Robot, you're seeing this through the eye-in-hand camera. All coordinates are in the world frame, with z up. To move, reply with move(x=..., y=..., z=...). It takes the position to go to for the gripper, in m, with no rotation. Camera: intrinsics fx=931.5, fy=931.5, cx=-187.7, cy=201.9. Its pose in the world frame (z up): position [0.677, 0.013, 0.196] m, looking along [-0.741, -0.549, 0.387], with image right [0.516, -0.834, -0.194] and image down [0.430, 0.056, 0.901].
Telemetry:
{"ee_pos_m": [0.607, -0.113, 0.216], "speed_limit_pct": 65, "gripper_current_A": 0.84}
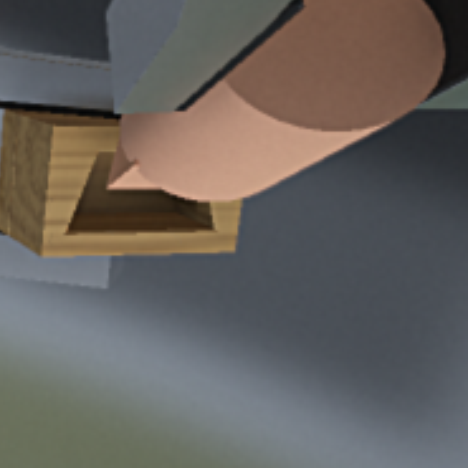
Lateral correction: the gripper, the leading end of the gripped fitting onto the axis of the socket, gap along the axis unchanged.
move(x=0.609, y=-0.114, z=0.224)
